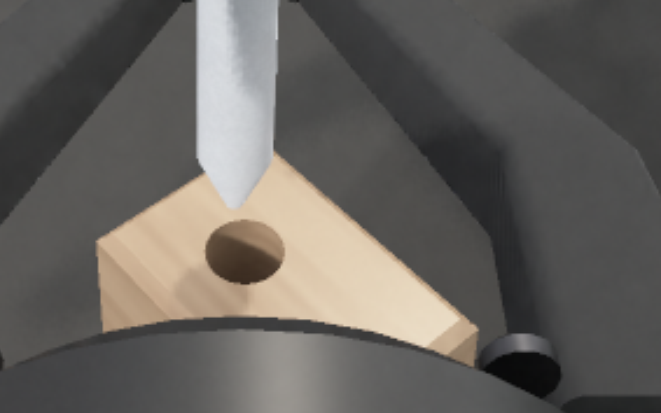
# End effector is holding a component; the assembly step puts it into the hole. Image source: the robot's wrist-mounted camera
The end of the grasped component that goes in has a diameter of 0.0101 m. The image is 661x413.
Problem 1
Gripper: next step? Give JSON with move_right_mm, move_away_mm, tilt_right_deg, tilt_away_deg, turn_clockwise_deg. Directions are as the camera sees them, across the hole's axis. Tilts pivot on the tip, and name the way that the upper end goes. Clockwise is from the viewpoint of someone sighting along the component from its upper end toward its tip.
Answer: {"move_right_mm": 1.4, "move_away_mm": -1.9, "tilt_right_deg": -1, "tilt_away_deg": -1, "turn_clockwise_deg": 0}
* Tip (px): (234, 201)
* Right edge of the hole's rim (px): (284, 251)
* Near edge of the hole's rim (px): (244, 284)
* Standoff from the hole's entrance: 7.6 mm
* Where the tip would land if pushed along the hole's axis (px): (234, 240)
